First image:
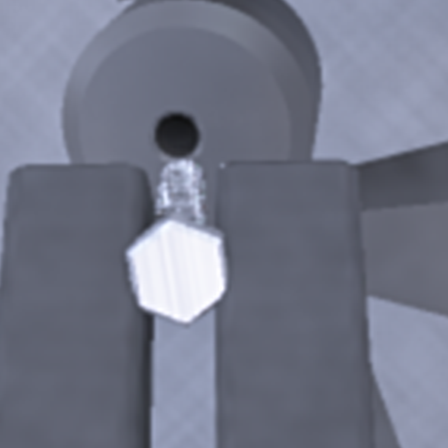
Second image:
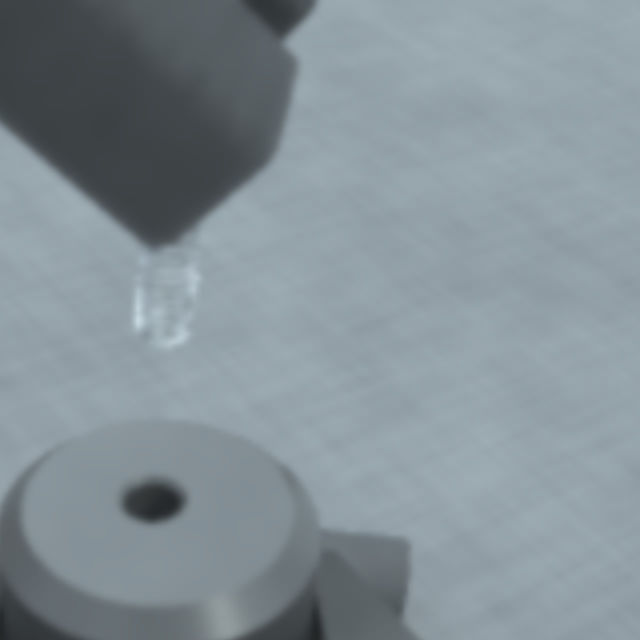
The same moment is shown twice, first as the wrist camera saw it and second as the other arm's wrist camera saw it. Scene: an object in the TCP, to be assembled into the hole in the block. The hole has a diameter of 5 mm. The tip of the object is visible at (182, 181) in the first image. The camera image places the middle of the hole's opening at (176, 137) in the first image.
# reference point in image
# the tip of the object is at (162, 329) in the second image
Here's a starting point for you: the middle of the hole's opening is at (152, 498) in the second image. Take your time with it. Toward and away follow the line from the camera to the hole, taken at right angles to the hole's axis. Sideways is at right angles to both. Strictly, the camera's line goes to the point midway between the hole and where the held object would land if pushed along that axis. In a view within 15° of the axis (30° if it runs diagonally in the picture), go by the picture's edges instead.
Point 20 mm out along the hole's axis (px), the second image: (151, 298)
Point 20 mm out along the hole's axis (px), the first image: (142, 197)
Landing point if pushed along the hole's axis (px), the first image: (210, 122)
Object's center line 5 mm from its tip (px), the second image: (168, 276)
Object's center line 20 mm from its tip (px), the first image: (180, 236)
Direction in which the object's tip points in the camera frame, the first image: [0.03, -0.07, 1.00]
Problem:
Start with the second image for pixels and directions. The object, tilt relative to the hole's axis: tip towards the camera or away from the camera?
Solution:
Away
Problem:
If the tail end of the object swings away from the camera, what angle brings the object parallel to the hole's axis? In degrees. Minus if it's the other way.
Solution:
+9
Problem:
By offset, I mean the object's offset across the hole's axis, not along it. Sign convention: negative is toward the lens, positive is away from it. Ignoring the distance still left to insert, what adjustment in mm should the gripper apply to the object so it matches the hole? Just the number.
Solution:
4.0
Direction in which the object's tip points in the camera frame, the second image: [-0.07, 0.57, 0.82]
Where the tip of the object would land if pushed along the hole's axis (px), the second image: (162, 531)
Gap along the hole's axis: 20.1 mm
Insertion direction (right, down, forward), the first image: [0.17, -0.18, 0.97]
